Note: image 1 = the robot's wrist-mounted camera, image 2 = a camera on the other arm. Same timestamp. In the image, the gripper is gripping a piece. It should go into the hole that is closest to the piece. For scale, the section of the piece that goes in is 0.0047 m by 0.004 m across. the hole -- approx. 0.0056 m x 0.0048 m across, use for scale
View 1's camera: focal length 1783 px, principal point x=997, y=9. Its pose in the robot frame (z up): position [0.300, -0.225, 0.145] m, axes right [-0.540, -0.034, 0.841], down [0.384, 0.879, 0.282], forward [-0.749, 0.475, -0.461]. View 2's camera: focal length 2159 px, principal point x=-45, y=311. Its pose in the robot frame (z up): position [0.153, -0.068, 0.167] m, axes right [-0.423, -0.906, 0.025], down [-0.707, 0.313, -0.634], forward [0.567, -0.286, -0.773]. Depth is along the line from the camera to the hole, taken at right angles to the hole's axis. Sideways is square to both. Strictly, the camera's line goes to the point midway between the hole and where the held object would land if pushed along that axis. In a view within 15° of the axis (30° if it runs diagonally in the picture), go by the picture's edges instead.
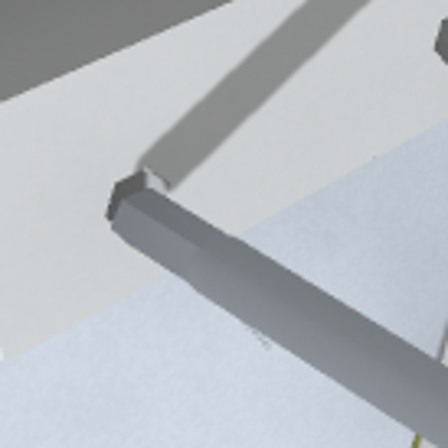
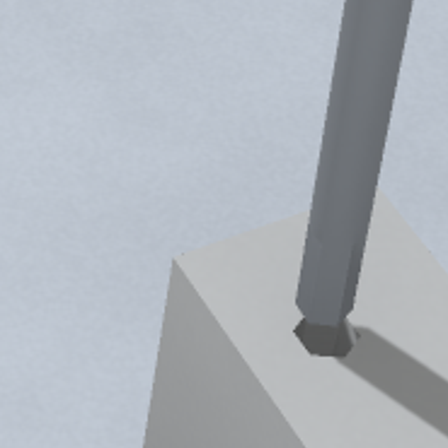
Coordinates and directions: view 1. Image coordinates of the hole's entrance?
x=137, y=200

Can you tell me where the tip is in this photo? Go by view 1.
x=137, y=214

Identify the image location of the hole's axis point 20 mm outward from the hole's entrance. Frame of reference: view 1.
x=311, y=292

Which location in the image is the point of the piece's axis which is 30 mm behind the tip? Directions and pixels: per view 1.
x=397, y=378

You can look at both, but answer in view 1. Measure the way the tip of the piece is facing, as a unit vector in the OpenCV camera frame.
[-0.82, -0.32, 0.48]

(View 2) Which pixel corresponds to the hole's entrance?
x=326, y=333

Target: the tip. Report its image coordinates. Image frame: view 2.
x=323, y=308

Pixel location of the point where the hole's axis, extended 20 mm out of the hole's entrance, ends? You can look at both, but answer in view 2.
x=368, y=166

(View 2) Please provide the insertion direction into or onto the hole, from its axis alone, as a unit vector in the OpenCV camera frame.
[-0.02, 0.63, 0.77]

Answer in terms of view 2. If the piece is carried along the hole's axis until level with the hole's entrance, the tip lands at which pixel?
x=320, y=322

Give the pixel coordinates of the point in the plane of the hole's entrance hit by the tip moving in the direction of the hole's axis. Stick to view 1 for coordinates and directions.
x=122, y=206

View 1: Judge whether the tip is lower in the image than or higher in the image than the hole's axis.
lower

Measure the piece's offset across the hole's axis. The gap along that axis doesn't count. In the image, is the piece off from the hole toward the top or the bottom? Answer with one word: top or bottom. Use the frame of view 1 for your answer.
bottom

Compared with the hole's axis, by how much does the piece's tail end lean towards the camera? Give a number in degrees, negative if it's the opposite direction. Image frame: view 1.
0

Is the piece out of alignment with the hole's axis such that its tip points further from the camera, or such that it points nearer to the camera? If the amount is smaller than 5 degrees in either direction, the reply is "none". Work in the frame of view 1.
none

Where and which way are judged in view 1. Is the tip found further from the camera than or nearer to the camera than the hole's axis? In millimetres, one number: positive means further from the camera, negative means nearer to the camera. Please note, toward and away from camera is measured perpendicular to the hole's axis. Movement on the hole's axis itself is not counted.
-0.9

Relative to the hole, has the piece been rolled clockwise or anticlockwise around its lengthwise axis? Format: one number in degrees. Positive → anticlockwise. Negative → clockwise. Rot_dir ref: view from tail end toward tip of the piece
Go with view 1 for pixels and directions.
-4

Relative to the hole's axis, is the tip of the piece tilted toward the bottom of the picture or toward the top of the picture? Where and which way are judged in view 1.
up

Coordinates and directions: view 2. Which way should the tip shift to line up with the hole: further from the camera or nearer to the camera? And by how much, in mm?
nearer, 1.0 mm

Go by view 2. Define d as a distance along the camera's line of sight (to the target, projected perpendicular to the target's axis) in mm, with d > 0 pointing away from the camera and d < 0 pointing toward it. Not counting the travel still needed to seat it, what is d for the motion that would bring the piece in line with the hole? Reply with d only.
-1.0
